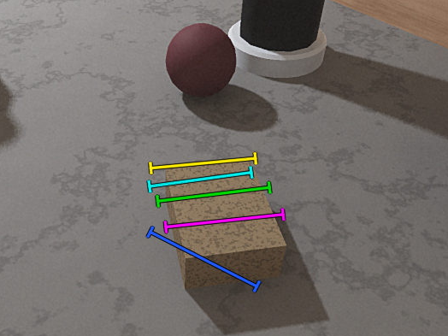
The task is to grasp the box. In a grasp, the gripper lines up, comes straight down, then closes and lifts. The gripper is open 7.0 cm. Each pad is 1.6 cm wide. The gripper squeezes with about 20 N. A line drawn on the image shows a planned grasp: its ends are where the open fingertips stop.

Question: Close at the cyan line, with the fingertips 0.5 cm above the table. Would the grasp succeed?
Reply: No
